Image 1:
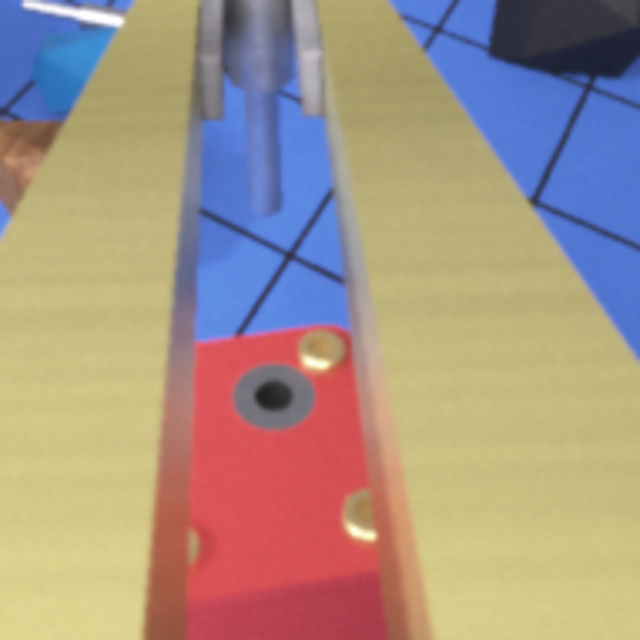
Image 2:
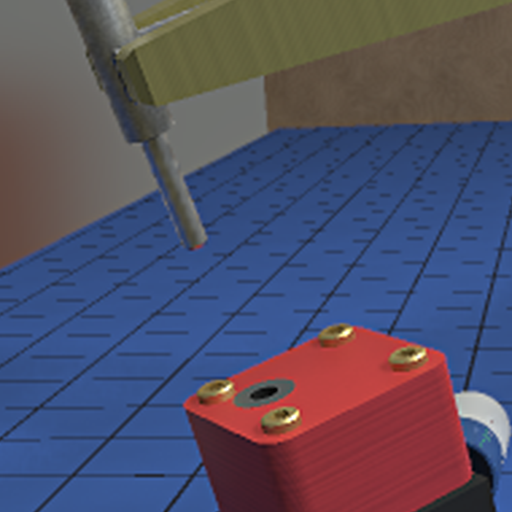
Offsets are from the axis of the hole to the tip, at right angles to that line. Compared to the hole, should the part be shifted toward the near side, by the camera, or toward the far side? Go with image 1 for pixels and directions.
Toward the near side, 3.3 mm.
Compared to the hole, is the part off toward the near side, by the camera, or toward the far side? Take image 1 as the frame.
Toward the far side, 3.3 mm.
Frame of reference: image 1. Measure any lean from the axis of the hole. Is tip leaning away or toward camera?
toward
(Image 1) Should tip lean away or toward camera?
away
